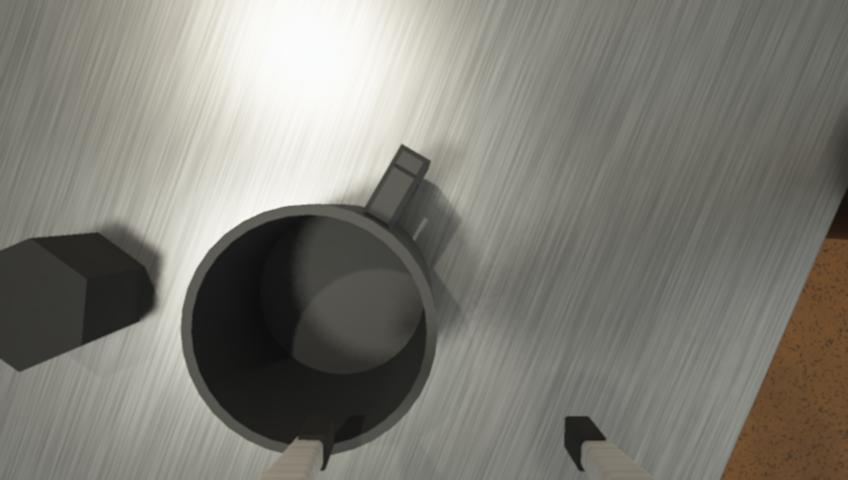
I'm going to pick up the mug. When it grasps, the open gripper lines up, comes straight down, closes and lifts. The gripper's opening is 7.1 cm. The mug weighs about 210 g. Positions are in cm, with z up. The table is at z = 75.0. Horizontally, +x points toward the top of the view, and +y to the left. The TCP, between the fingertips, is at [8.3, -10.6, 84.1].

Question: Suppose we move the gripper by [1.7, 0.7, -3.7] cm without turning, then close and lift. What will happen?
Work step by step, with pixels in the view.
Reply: Open fingertips: [332, 345] and [520, 346]
Their height above the table: 5.4 cm
Way in: clear.
The fingers overlap it by 2.4 cm from their tips.
Width at the pads: 0.5 cm
Once gripped, the pads press on it head-on.
Weight: about 210 g
Center of mass: [339, 293], 3.9 cm horizontally from the middle of where it's gripped
The pads can hold that.
Answer: It's held firmly, and lifts cleanly.

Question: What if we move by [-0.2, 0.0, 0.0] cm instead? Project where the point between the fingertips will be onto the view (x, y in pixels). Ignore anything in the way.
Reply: [449, 438]

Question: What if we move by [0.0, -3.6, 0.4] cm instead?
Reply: [568, 436]

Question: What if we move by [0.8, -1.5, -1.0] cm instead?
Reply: [493, 394]

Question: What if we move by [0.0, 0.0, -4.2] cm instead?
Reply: [442, 384]
